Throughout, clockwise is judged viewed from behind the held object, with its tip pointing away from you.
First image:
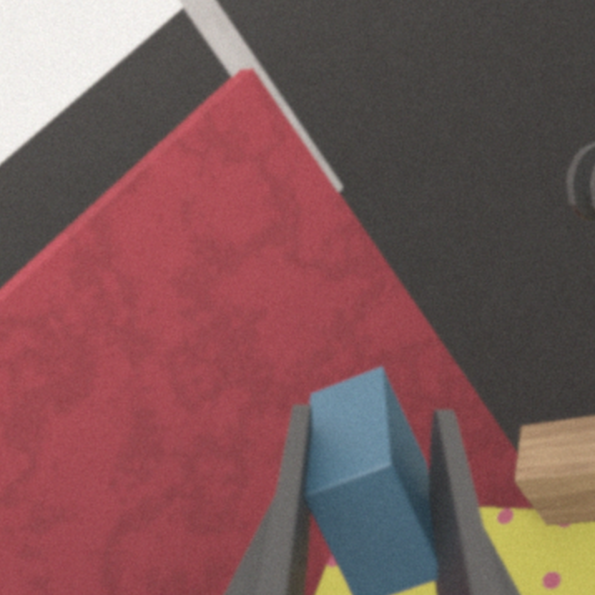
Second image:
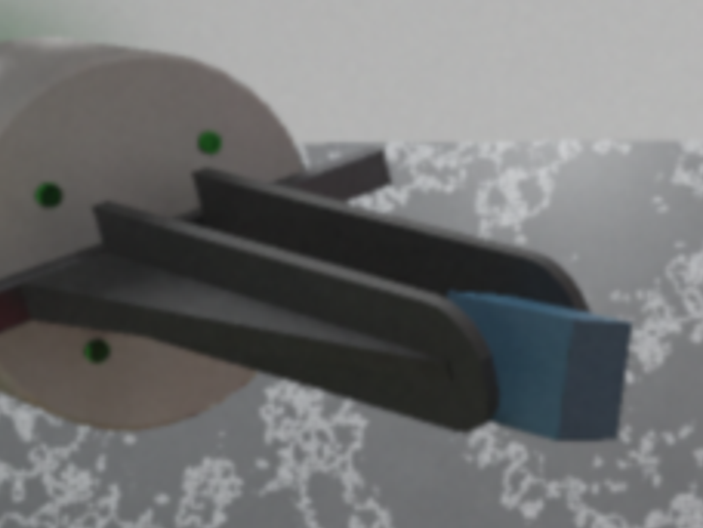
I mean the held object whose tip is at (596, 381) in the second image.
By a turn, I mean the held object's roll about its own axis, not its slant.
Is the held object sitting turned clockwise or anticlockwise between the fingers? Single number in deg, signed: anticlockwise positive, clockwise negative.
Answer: 24
